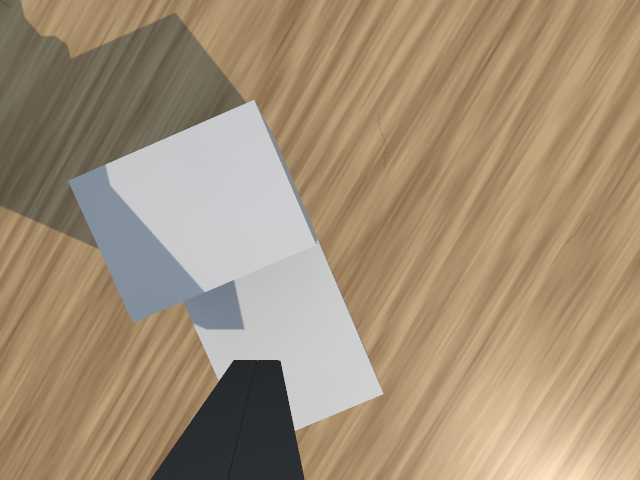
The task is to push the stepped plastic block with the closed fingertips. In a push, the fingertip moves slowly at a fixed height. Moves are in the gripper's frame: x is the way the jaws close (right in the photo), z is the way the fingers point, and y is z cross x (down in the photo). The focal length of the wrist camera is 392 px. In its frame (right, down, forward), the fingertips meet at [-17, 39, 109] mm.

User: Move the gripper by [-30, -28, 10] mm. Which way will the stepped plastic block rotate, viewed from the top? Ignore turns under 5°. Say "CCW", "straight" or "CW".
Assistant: CW

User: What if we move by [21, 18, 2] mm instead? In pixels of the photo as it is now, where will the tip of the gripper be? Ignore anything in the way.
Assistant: [332, 420]

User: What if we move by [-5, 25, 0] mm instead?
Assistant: [248, 444]

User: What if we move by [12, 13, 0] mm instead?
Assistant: [304, 413]

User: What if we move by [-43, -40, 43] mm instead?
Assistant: [145, 196]

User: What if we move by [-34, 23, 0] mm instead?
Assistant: [150, 437]

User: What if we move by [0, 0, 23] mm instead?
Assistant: [269, 330]
